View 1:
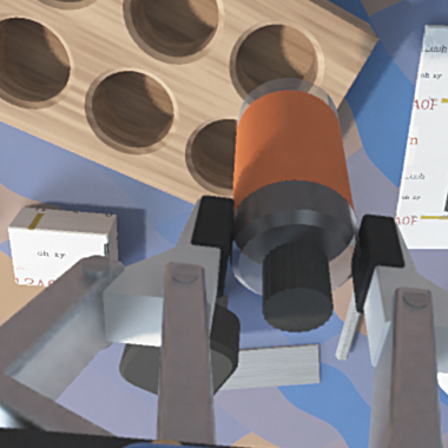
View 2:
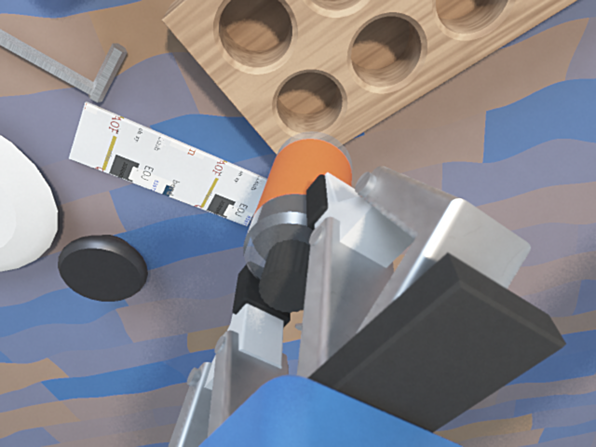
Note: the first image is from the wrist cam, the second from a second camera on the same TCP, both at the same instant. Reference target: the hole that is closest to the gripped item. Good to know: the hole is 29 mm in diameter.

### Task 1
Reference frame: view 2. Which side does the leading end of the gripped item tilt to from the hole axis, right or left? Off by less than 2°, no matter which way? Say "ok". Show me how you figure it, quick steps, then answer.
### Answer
Leading end at (313, 165)
50 mm back along its center line: (296, 247)
If it were straight, that would be at (328, 262)
The difference has a component of 29.2 px left
At about 3.63 px/mm, that's 29.2 / 3.63 = 8.0 mm
Its rear end leans asin(8.0 / 50) = 9° that way, so its leading end points right
So: right

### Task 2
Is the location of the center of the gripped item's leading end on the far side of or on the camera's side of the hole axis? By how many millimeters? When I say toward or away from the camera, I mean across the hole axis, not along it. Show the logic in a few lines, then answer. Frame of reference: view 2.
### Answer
View 2: leading end at (313, 165), hole at (309, 106)
View 1: leading end at (287, 118), hole at (276, 68)
Let g be the gap along the axis, d the offset away from view 2's camera, and s the offset to the right in view 2
s ≈ -2.1 mm
In view 2 it looks 20.6 mm out along the axis: 0.43 g + 0.9 d + 0.01 s = 20.6
In view 1 it looks 13.8 mm out along the axis: 0.28 g - 0.52 d - 0.8 s = 13.8
Solving: g = 45.5 mm, d = 1.2 mm
So: 1.2 mm to the far side

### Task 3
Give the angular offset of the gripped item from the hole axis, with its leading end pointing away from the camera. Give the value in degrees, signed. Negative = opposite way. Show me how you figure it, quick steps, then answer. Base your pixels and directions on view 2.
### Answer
Leading end at (313, 165)
50 mm back along its center line: (296, 247)
If it were straight, that would be at (328, 262)
The difference has a component of 16.4 px towards the camera
At about 2.64 px/mm, that's 16.4 / 2.64 = 6.2 mm
Its rear end leans asin(6.2 / 50) = 7° that way, so its leading end points away from the camera
So: 7

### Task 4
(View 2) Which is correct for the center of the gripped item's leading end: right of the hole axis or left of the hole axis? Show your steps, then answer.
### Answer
Leading end at (313, 165), hole at (309, 106)
Gap along the axis ≈ 45.1 mm
Pushed straight in, it lands at (305, 109)
Its miss has a component of 4.9 px left
Scale that way ≈ 2.3 px/mm
Offset = 4.9 / 2.3 = 2.1 mm
So: left
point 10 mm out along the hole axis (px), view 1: (277, 77)
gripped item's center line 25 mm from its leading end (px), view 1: (290, 174)
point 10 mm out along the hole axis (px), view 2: (311, 117)
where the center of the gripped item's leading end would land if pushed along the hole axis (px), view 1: (283, 71)

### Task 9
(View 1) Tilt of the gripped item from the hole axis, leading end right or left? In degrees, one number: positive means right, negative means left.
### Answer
1
